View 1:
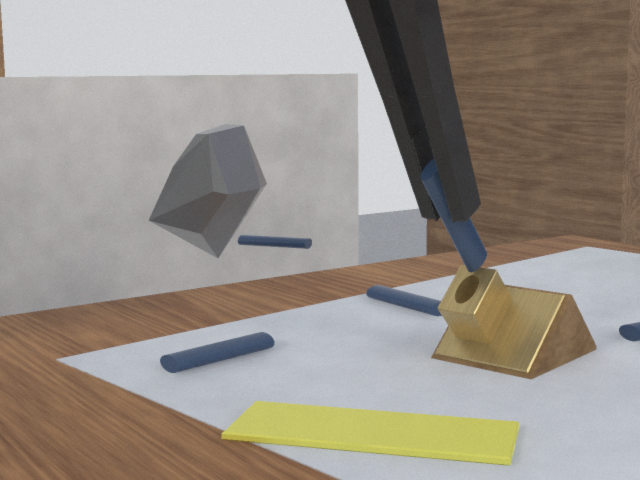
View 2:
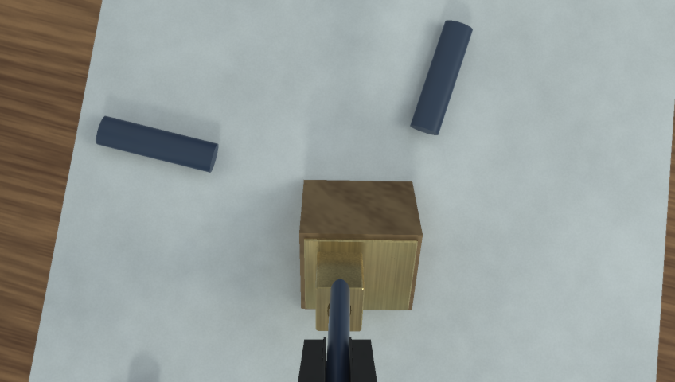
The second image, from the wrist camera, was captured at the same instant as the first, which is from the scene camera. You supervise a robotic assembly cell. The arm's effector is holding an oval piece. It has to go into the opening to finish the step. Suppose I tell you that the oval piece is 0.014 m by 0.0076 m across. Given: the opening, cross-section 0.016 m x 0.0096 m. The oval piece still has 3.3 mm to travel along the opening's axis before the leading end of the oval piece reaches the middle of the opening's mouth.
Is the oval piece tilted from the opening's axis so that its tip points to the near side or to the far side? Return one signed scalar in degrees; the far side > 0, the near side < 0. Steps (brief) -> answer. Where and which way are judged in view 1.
Tip at (477, 260)
50 mm back along its center line: (435, 176)
If it were straight, that would be at (433, 183)
The difference has a component of 5.5 px to the far side
At about 1.53 px/mm, that's 5.5 / 1.53 = 3.6 mm
Its back end leans asin(3.6 / 50) = 4° that way, so its tip points to the near side
Answer: -4

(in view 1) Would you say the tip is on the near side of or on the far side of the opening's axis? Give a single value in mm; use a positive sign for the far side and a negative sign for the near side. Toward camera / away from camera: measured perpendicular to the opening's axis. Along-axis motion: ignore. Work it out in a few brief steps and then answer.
View 1: tip at (477, 260), opening at (466, 289)
View 2: tip at (340, 293), opening at (339, 310)
Let g be the gap along the axis, d the offset away from view 1's camera, and s the offset to the right in view 1
s ≈ 9.9 mm
In view 1 it looks 8.5 mm out along the axis: 0.71 g + 0.71 d - 0.01 s = 8.5
In view 2 it looks -6.5 mm out along the axis: 0.74 g - 0.46 d - 0.48 s = -6.5
Solving: g = 3.2 mm, d = 8.9 mm
Answer: 8.9
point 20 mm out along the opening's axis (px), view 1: (449, 259)
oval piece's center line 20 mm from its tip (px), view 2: (338, 332)
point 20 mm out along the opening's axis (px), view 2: (339, 351)
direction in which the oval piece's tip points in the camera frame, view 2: [0.03, -0.52, 0.85]
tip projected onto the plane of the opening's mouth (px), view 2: (340, 287)
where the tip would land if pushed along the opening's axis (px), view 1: (479, 265)
